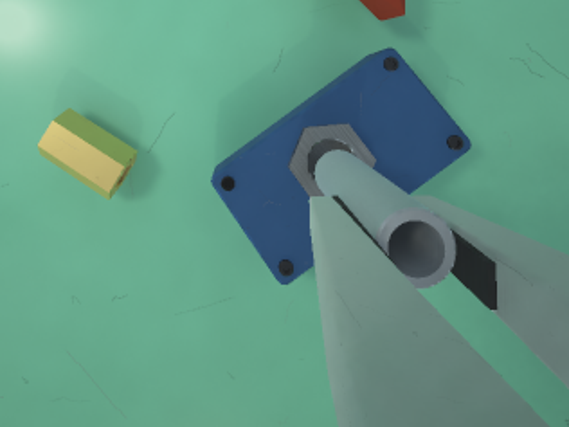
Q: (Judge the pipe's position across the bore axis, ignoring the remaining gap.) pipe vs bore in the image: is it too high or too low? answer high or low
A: low

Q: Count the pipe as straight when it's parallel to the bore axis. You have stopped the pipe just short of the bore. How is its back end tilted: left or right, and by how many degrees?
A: Right, 1.8°

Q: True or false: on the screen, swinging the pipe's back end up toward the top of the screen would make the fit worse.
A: False

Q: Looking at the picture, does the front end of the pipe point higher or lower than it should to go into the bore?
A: higher

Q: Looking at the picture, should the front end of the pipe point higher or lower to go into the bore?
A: lower
